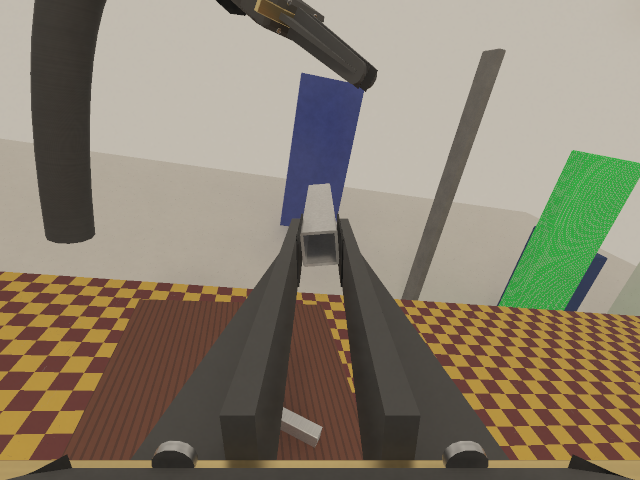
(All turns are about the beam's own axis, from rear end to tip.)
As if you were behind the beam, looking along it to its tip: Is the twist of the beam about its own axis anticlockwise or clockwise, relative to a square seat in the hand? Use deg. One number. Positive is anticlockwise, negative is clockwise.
+5

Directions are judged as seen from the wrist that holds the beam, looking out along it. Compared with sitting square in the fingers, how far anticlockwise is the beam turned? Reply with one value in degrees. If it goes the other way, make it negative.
+5

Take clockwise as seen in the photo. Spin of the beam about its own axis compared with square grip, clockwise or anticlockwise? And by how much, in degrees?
5° anticlockwise
